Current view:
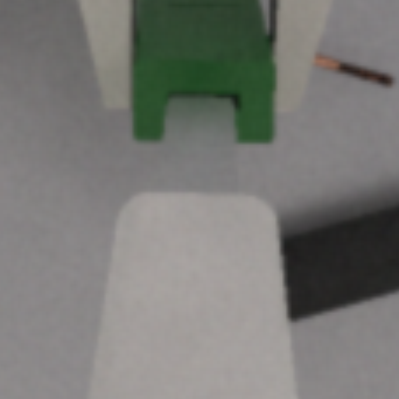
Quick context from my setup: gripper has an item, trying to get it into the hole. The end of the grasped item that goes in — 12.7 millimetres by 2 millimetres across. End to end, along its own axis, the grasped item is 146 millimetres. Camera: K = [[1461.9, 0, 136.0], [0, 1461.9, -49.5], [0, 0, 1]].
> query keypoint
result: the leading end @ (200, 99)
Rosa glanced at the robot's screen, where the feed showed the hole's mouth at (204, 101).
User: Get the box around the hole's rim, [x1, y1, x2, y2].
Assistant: [168, 93, 240, 110]
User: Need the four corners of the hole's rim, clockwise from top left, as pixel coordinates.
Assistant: (168, 93), (240, 94), (239, 110), (168, 109)
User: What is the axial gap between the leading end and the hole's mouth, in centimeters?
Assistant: 0.4
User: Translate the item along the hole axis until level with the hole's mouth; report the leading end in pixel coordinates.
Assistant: (200, 92)
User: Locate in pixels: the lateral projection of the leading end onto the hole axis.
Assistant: (204, 108)
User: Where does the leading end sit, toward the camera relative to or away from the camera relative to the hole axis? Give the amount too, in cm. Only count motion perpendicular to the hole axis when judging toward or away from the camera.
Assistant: 0.2 cm toward
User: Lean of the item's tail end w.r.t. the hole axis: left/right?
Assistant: left
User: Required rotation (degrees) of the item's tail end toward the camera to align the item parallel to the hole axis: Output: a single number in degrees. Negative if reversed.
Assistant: -1
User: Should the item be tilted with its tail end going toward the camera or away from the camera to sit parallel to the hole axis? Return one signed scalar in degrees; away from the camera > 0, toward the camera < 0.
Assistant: 1
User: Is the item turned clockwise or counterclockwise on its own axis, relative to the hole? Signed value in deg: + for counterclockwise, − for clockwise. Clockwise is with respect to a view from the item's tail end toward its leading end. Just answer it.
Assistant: 0
